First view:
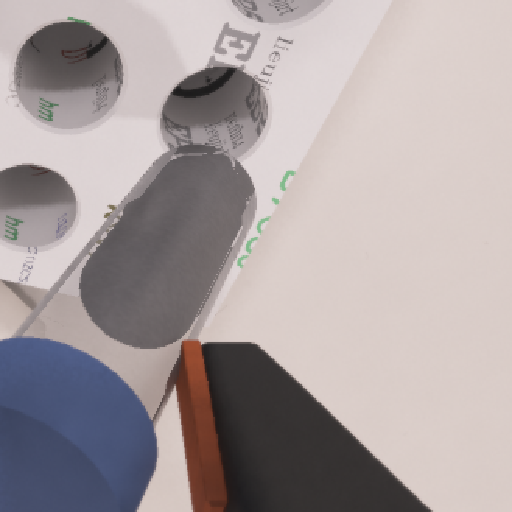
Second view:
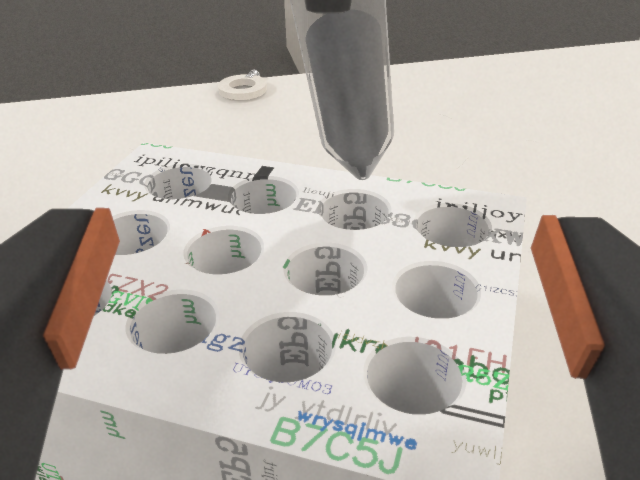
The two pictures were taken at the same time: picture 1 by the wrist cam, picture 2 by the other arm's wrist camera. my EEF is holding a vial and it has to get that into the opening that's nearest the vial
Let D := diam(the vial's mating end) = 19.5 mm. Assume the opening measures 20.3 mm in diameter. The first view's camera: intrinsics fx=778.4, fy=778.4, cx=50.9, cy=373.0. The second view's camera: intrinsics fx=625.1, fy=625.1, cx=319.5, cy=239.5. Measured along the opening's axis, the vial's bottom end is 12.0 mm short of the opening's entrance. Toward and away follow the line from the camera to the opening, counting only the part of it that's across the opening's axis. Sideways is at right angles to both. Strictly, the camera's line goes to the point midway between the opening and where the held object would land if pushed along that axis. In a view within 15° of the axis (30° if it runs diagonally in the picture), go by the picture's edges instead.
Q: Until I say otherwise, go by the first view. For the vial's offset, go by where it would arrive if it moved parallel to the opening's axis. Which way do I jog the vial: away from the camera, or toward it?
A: toward
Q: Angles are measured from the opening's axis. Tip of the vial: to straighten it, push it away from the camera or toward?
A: Toward
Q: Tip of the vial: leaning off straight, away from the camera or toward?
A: Away
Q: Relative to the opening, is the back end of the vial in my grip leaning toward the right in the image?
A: No
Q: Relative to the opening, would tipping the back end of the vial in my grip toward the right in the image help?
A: Yes
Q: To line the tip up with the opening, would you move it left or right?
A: Right
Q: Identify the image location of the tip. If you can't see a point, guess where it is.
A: [221, 163]
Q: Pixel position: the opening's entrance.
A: [214, 121]
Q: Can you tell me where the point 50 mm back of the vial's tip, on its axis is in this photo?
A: [136, 297]
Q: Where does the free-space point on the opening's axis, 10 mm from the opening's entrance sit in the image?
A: [221, 146]
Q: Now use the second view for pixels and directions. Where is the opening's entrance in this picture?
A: [354, 208]
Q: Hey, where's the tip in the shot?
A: [362, 173]
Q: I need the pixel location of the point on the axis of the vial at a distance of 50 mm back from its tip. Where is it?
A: [342, 34]
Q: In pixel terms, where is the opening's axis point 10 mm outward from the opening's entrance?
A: [354, 179]
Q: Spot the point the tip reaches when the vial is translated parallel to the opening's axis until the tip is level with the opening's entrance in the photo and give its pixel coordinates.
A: [361, 208]
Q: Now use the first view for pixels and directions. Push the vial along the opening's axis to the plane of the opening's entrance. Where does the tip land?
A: [212, 131]
